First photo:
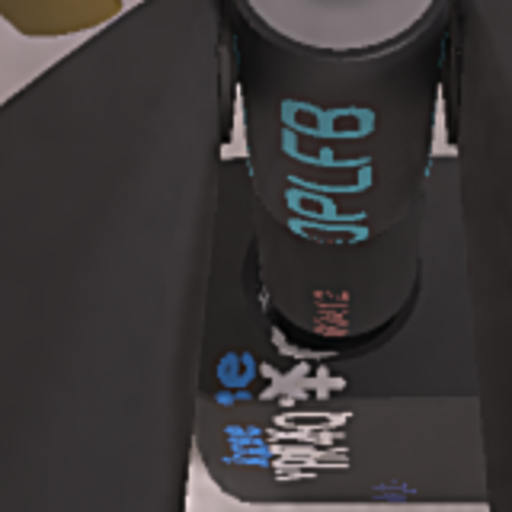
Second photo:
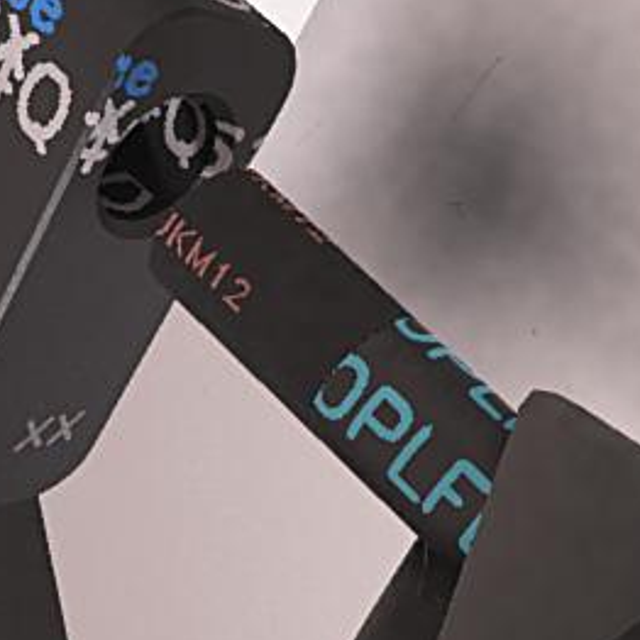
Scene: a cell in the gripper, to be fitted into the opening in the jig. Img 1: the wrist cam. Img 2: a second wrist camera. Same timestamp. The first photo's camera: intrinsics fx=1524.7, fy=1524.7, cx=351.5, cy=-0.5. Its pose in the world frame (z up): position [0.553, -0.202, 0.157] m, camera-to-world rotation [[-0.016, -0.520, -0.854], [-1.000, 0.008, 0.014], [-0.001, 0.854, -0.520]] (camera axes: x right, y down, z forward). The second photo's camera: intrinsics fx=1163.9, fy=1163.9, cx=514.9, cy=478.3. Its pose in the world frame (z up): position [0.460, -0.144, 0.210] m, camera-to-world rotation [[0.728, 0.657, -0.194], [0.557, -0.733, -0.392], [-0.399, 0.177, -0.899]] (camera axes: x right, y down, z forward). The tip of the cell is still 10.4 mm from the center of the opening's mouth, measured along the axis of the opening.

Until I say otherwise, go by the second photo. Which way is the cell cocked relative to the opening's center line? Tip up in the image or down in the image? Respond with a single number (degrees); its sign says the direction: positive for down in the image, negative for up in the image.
-1.3

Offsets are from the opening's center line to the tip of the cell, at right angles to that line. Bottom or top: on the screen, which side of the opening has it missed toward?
bottom

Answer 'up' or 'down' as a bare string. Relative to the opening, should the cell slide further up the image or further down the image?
up

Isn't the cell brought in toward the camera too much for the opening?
Yes

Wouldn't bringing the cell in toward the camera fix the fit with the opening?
No
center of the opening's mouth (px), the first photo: (331, 273)
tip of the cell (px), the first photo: (338, 261)
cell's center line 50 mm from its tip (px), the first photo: (339, 51)
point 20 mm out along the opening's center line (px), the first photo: (326, 208)
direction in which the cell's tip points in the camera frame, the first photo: [-0.01, 0.52, 0.85]
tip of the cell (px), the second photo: (207, 226)
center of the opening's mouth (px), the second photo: (168, 168)
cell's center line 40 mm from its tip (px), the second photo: (435, 443)
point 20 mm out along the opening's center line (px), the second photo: (277, 267)
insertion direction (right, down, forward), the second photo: [-0.73, -0.66, 0.19]
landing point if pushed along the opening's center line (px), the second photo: (151, 175)
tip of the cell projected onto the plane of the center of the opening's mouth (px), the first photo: (340, 293)
